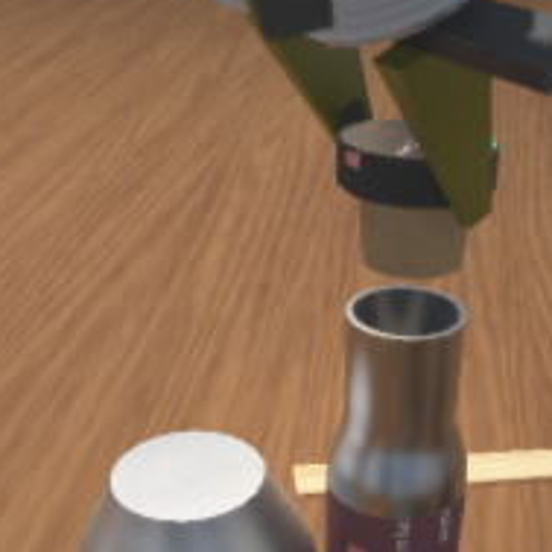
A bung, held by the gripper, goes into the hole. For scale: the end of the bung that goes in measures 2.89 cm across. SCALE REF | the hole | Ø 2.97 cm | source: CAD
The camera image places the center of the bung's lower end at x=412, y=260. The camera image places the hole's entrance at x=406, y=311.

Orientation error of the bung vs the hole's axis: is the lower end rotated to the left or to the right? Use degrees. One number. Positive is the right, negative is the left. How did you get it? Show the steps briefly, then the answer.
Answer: Lower end at x=412, y=260
20 mm back along its center line: x=416, y=184
If it were straight, that would be at x=416, y=185
The difference has a component of 0.7 px to the left
At about 3.97 px/mm, that's 0.7 / 3.97 = 0.2 mm
Its back end leans asin(0.2 / 20) = 1° that way, so its lower end points to the right
Answer: 1
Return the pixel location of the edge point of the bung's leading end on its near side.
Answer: x=411, y=279
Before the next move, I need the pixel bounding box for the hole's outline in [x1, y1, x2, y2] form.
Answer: [352, 287, 460, 336]
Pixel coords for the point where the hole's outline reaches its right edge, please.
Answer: x=460, y=314
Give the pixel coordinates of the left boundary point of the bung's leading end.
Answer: x=362, y=257
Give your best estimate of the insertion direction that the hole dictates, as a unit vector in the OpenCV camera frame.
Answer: [-0.05, 0.82, 0.57]
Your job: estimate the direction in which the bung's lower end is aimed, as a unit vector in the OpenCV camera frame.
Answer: [-0.04, 0.84, 0.53]
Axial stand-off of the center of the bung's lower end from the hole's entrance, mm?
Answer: 15.3 mm
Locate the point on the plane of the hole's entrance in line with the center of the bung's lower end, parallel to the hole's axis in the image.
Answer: x=409, y=312
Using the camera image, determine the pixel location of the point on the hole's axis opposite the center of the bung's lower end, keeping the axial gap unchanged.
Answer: x=409, y=258
